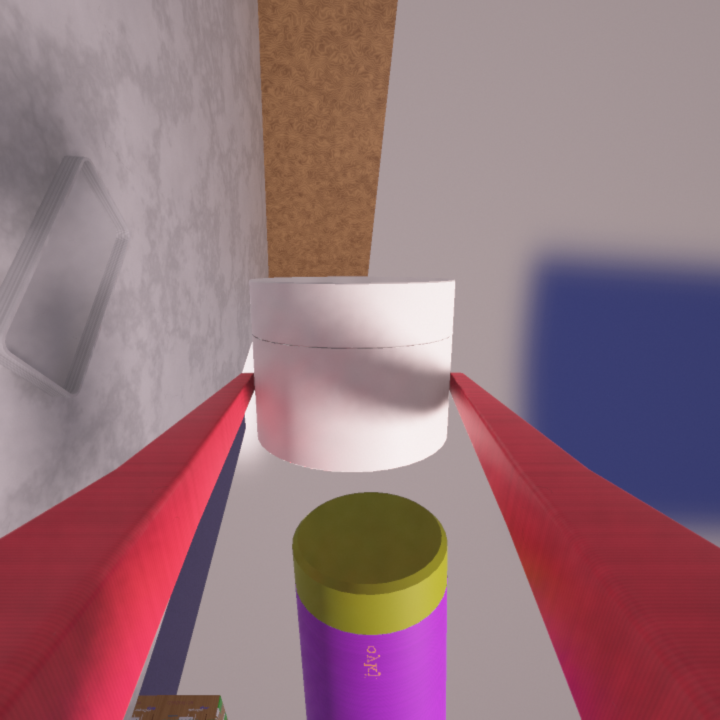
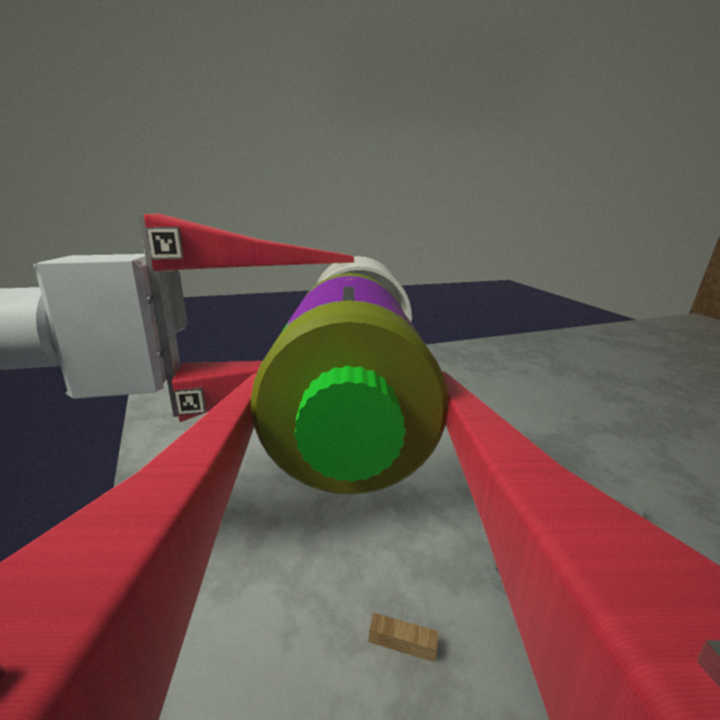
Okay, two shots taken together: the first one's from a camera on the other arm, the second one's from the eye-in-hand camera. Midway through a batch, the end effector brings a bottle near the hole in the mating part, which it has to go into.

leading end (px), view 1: [368, 530]
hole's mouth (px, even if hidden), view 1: [352, 427]
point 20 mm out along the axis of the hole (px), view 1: [352, 477]
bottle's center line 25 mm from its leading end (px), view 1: [371, 588]
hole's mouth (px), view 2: [359, 319]
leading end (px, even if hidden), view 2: [349, 325]
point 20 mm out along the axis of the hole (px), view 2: [359, 327]
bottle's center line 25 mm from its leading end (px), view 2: [349, 337]
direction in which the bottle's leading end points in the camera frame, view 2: [-0.01, -0.30, 0.95]
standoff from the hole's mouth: 37.9 mm
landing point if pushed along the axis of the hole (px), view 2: [349, 309]
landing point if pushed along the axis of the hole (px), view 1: [369, 434]
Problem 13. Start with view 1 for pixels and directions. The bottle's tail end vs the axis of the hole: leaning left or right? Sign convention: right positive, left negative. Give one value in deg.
+2.4
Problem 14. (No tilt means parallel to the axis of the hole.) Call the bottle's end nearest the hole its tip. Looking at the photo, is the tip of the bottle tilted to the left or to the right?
To the left.
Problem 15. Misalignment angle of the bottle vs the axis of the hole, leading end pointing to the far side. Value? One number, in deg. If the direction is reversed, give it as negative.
0.0
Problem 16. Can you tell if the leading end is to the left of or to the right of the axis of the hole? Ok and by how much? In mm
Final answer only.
6.3 mm right
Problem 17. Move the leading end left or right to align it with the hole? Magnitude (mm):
6.3 mm left
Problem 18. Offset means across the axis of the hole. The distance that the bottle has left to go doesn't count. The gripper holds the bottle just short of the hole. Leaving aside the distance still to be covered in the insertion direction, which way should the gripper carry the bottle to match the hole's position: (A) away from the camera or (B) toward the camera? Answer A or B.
A
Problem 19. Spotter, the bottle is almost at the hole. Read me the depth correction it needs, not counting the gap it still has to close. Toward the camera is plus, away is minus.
-6.0 mm
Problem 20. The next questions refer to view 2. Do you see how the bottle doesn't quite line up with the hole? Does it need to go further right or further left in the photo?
It needs to go further right.
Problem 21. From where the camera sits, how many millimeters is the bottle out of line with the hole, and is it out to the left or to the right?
6.2 mm, to the left
